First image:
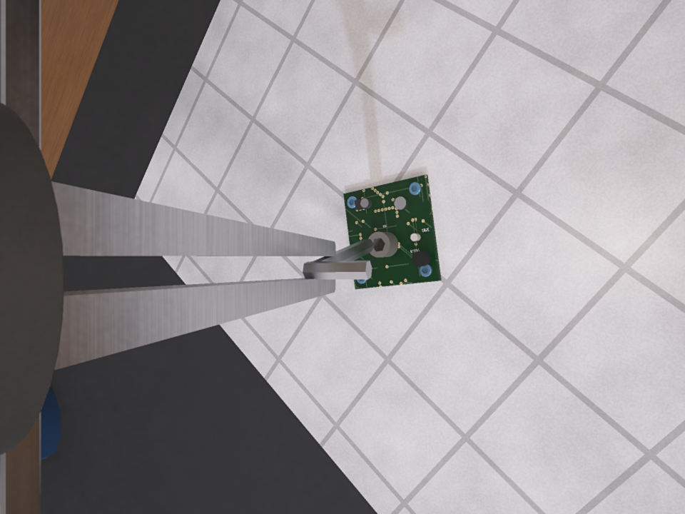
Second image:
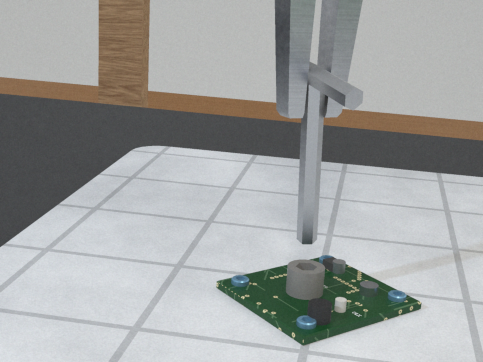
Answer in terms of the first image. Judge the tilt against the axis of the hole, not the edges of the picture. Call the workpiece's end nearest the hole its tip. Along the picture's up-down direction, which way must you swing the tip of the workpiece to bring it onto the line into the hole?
Downward

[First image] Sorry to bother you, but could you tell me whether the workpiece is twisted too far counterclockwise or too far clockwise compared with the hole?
Clockwise

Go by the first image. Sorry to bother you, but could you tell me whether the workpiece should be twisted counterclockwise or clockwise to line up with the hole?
Counterclockwise

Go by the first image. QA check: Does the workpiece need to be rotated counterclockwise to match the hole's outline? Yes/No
Yes

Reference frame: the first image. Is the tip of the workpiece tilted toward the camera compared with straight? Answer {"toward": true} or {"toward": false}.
{"toward": false}
